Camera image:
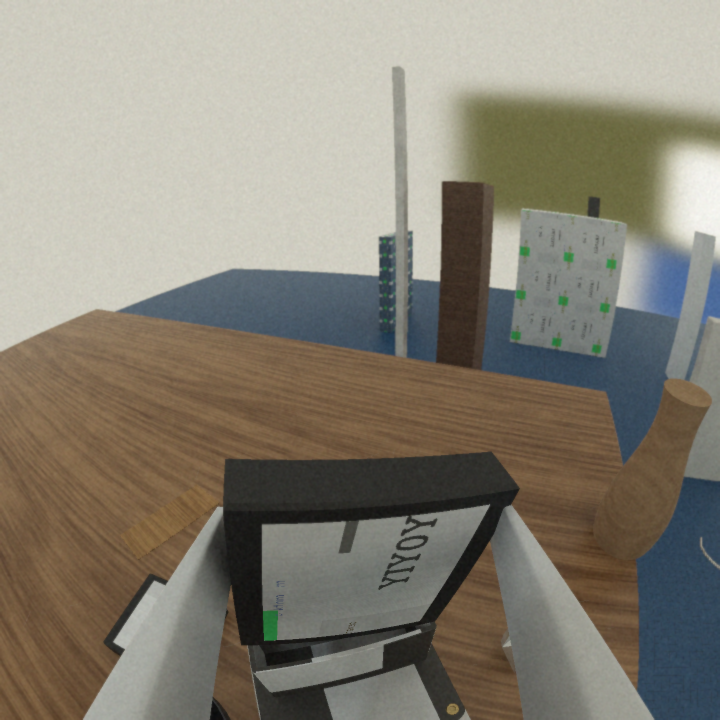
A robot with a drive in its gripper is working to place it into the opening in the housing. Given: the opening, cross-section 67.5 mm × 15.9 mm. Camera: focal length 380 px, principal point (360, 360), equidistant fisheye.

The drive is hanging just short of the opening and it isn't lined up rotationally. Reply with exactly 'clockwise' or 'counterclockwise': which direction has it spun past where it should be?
clockwise
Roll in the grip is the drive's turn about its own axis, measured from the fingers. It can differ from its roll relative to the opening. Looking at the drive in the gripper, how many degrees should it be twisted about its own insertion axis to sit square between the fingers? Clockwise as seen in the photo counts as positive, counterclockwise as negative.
14°
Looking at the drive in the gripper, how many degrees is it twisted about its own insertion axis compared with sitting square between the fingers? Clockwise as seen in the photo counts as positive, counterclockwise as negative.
-14°
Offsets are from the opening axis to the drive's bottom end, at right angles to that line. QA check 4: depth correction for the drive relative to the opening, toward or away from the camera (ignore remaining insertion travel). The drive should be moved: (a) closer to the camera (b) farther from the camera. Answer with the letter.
b
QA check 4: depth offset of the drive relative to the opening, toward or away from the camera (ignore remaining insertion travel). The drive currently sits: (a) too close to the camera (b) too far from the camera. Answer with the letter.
a
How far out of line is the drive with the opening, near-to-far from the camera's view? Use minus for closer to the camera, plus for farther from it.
-3.3 mm
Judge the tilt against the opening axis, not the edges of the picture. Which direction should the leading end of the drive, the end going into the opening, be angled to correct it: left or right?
right
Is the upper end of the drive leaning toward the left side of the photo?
No
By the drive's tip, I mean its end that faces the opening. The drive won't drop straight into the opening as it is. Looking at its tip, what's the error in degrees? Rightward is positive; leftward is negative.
-12°
